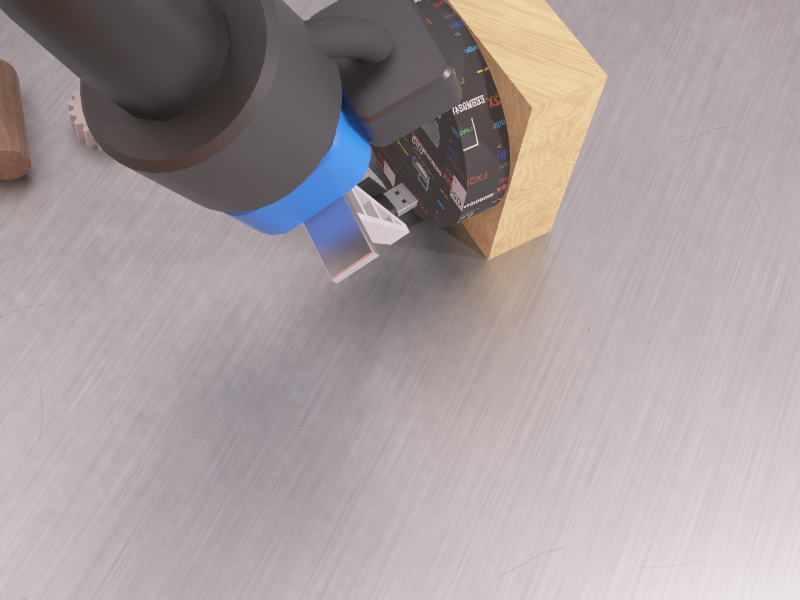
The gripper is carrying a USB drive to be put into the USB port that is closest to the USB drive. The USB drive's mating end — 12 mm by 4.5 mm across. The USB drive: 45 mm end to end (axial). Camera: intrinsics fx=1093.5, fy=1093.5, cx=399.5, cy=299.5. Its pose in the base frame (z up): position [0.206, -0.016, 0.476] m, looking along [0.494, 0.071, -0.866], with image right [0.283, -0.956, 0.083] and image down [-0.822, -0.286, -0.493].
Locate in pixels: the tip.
x=409, y=194
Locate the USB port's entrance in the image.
x=420, y=169
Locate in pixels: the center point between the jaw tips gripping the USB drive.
x=386, y=213
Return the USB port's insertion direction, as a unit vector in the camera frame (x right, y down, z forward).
[0.86, -0.40, 0.31]
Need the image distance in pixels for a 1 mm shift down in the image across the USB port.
2.2
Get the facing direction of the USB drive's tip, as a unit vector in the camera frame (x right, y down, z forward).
[0.79, -0.49, 0.36]
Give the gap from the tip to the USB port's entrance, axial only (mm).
11.2
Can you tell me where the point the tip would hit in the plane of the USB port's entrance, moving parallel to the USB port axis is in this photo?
x=430, y=185
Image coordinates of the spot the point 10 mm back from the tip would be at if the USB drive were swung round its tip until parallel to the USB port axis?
x=391, y=202
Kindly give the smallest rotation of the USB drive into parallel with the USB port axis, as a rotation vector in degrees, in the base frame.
[0, 0, -7]
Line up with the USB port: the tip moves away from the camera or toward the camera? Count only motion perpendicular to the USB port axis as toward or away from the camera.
away
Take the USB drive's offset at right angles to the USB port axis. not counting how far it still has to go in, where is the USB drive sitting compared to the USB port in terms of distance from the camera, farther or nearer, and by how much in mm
nearer, 4.1 mm
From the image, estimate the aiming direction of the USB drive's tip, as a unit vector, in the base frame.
[0.81, -0.59, 0.00]
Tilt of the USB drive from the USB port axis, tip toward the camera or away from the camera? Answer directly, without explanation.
away
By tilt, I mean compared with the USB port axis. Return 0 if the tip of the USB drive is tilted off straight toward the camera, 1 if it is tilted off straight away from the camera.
1
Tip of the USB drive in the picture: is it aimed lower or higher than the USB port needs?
higher
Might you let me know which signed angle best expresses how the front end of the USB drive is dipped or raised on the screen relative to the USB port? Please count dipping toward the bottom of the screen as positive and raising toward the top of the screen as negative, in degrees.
-6°
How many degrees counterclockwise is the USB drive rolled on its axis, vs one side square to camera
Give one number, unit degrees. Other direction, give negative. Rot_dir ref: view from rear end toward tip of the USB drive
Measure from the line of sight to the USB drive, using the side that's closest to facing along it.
24
